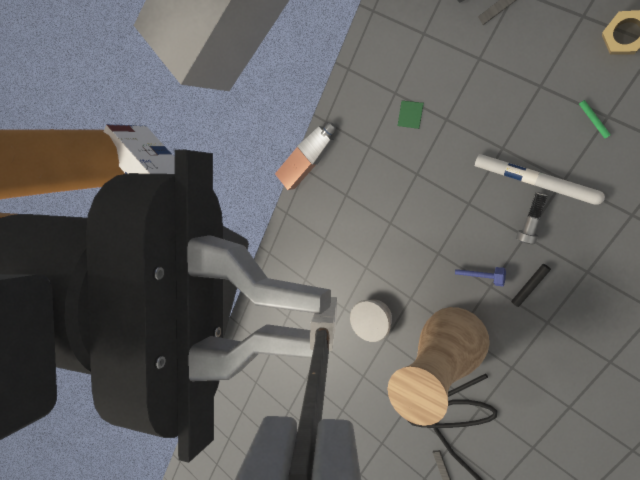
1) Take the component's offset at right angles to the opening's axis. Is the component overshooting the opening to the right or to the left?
right

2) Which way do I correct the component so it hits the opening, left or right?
left

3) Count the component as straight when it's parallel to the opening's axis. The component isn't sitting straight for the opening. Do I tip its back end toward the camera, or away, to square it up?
Toward

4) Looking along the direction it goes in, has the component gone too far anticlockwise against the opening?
Yes

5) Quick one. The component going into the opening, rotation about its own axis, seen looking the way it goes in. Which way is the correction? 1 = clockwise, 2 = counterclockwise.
1

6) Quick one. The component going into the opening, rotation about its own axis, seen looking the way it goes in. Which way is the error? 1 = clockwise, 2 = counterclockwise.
2

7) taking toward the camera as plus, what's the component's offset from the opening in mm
+1.1 mm

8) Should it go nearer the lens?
No

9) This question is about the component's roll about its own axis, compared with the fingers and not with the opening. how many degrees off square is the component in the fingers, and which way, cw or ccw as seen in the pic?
8° ccw
